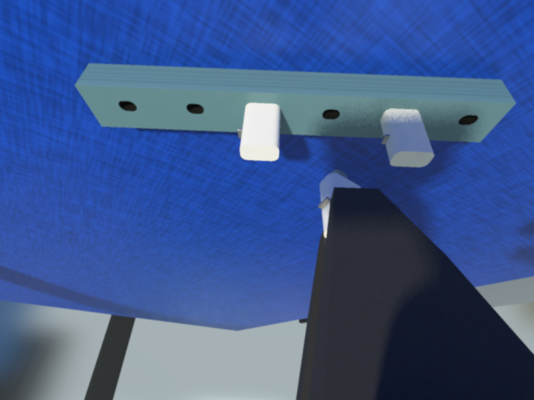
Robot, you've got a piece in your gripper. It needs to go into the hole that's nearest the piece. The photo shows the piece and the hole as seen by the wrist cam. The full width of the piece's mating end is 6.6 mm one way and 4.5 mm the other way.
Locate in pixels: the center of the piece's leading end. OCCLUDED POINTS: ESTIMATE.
(338, 175)
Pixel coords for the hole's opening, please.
(331, 114)
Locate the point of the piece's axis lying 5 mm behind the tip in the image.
(339, 183)
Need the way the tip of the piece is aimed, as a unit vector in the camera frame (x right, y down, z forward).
[0.07, -0.68, 0.73]
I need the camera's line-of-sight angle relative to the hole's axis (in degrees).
41°
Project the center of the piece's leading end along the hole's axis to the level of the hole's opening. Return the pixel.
(332, 119)
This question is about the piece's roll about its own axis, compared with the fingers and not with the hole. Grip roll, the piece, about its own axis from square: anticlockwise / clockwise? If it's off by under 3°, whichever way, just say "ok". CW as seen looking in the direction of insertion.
clockwise
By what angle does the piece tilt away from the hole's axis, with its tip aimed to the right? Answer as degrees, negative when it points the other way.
-2
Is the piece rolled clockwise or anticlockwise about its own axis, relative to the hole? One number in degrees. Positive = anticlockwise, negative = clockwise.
-28
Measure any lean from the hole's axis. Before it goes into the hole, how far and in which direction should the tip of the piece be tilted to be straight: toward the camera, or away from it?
16° toward the camera
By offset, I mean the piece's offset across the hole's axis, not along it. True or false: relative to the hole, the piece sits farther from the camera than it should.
True
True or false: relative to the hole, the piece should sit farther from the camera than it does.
False
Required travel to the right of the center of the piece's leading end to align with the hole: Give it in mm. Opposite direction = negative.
-0.4
